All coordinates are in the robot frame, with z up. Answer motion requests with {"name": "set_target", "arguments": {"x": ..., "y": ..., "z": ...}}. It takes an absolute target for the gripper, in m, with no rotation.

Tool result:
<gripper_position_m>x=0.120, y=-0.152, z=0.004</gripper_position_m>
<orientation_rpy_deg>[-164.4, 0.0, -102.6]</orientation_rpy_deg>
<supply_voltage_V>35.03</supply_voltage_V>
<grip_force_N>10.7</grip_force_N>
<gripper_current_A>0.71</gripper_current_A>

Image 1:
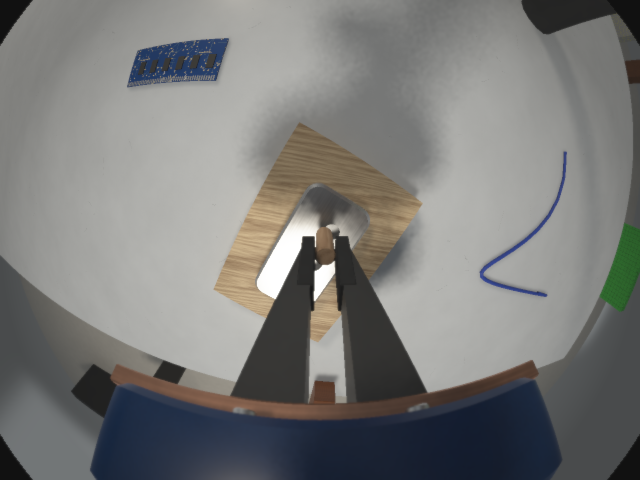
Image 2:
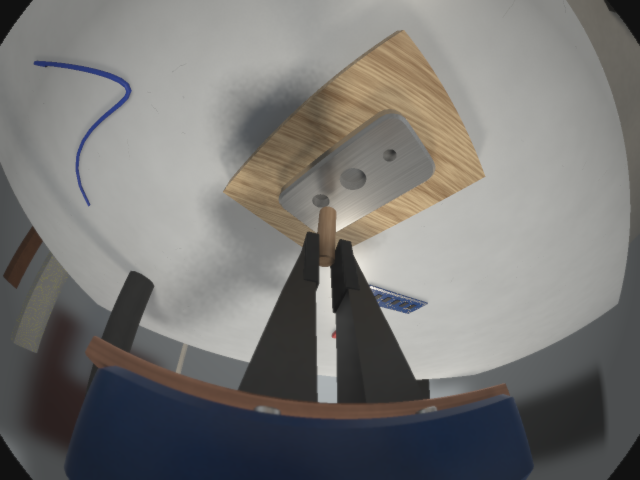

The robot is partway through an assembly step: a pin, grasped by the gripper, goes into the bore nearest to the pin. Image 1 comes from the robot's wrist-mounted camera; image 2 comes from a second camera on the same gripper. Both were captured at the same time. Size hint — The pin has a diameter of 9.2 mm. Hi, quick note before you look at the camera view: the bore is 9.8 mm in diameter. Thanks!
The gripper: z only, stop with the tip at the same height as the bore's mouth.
{"name": "set_target", "arguments": {"x": 0.120, "y": -0.152, "z": -0.003}}
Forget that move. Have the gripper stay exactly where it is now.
{"name": "set_target", "arguments": {"x": 0.120, "y": -0.152, "z": 0.004}}
